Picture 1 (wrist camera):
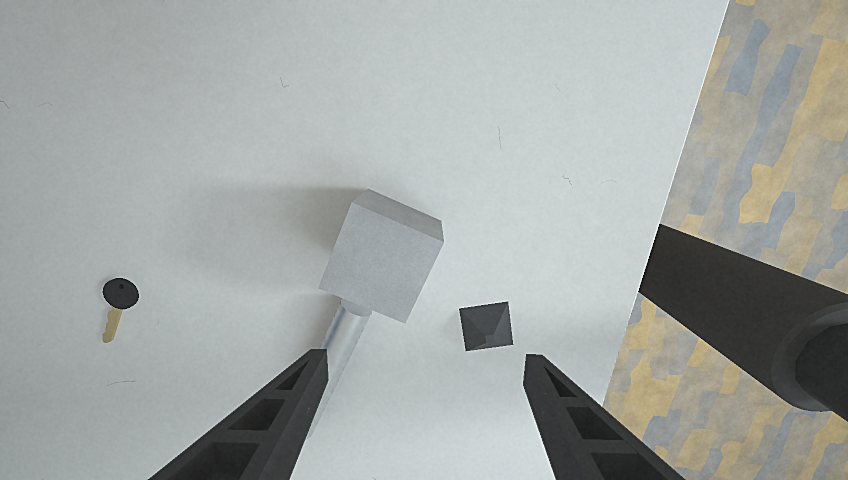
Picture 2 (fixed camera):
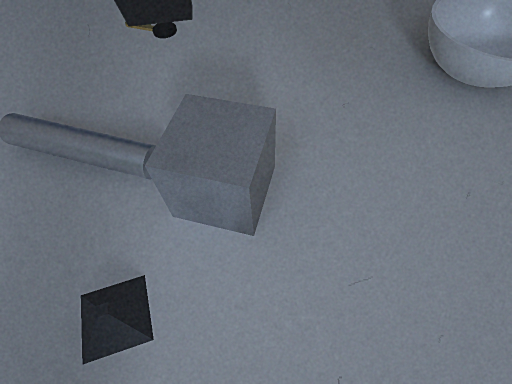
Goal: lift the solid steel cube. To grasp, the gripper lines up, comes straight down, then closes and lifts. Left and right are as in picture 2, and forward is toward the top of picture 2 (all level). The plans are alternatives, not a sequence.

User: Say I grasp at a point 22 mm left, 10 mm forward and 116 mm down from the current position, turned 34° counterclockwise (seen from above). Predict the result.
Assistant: It slips out as the fingers close.

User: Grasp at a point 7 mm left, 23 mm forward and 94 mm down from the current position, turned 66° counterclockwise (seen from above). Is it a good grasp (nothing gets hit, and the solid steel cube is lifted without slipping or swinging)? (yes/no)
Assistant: no

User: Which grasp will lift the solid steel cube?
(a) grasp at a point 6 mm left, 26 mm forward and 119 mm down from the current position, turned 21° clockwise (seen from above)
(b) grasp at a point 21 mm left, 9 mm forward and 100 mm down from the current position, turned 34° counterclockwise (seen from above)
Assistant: (a)

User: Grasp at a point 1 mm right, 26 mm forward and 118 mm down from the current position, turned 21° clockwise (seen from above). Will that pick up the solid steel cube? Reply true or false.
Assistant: true

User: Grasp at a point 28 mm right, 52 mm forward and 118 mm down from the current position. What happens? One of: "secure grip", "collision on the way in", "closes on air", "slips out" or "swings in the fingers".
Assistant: slips out

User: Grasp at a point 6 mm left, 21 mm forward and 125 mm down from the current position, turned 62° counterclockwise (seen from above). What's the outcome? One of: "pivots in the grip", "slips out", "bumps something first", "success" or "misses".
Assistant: success
